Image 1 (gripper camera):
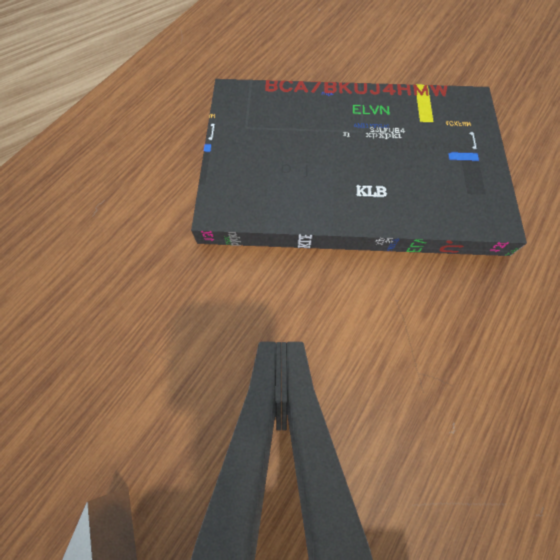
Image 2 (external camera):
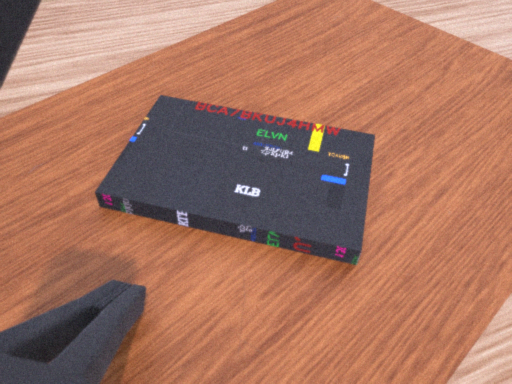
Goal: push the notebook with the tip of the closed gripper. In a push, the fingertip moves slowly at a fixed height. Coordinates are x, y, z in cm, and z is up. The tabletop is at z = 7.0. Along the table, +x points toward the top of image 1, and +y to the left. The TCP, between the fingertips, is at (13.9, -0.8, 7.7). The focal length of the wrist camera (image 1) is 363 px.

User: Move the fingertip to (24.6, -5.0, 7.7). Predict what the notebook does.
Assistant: It slides along with almost no turn.

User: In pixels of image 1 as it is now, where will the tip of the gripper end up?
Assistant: (363, 142)

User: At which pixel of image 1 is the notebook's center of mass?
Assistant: (351, 160)
